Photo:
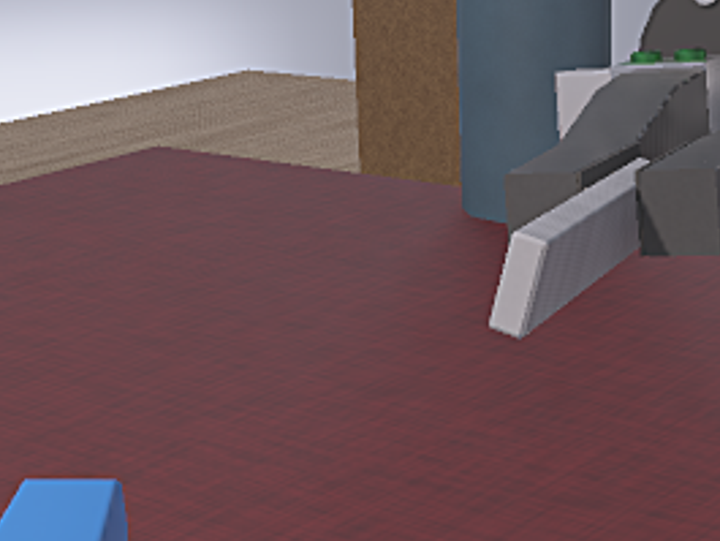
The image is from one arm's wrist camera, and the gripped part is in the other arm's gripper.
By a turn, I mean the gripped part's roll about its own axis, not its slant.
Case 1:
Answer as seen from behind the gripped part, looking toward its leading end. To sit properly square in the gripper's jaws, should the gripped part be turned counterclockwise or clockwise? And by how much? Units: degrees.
19° clockwise
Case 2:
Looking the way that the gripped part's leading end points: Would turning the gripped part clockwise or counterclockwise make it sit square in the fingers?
Clockwise
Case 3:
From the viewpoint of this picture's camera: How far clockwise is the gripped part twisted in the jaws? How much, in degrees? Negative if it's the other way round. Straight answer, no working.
19
